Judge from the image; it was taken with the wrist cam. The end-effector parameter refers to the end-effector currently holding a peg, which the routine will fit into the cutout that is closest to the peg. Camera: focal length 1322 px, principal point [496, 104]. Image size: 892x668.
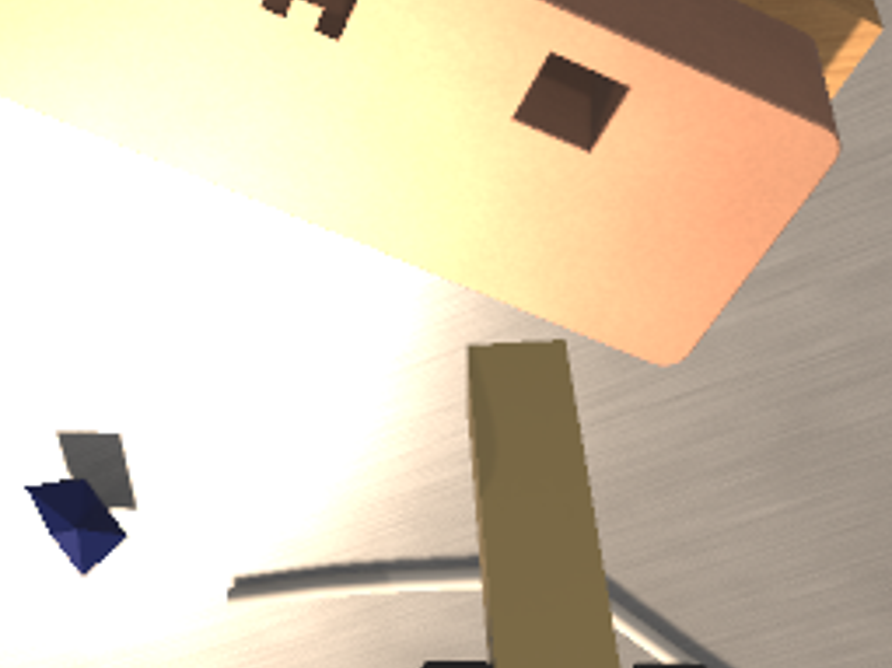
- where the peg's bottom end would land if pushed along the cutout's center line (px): [536, 155]

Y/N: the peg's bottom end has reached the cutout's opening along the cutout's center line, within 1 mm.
no
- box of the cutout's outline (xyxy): [513, 52, 629, 152]
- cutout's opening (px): [570, 103]

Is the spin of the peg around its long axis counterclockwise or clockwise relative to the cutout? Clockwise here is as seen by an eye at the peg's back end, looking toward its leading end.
counterclockwise
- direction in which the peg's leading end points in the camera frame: [-0.08, -0.60, 0.79]
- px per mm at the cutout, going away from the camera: 7.7

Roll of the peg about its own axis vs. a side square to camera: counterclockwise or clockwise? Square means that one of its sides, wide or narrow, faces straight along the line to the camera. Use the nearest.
clockwise
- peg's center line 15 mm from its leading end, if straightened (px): [502, 506]
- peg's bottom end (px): [515, 375]
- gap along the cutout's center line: 35.0 mm
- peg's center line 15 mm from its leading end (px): [532, 516]

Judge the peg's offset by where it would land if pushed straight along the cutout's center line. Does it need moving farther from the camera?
No.

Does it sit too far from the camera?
Yes.

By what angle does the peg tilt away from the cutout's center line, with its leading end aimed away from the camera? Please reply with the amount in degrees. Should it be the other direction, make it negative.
-4

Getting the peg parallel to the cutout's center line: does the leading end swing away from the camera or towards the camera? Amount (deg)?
4° away
